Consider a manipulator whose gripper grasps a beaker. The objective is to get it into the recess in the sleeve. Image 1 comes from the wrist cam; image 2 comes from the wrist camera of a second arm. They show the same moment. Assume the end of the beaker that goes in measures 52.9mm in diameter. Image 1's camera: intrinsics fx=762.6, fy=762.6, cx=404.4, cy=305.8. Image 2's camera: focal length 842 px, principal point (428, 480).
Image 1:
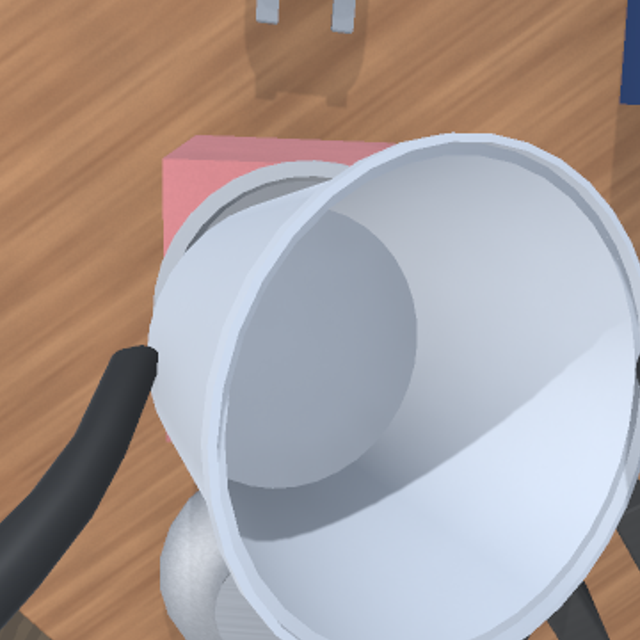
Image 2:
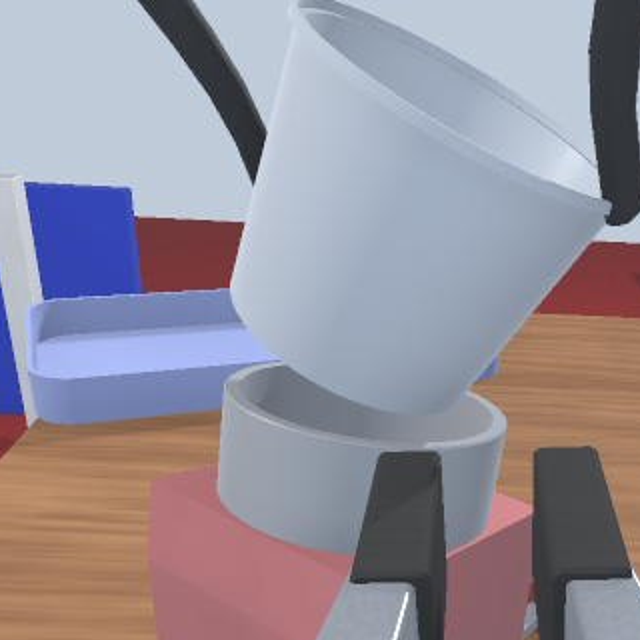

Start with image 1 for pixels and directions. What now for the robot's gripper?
Tilt the beaker's back end 23° left, pivoting on its leading end. Move the beaker 3.7 mm right and 3.7 mm up in the image. Then slide it straight in.
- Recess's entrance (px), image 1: (313, 316)
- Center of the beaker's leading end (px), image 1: (297, 347)
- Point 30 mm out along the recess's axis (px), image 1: (323, 341)
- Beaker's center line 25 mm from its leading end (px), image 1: (367, 373)
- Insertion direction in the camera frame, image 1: [-0.17, -0.12, 0.98]
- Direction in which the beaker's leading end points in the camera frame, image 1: [-0.55, -0.11, 0.83]
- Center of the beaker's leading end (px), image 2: (352, 332)
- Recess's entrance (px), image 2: (368, 398)
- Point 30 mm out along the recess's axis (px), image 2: (387, 257)
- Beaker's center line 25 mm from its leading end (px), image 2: (405, 227)
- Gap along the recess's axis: 14.0 mm
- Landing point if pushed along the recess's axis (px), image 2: (344, 396)
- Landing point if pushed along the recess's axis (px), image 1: (294, 335)

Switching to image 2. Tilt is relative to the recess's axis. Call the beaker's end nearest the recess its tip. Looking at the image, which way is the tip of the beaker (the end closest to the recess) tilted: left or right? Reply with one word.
left

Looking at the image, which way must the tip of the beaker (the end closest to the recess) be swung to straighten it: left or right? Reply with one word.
right
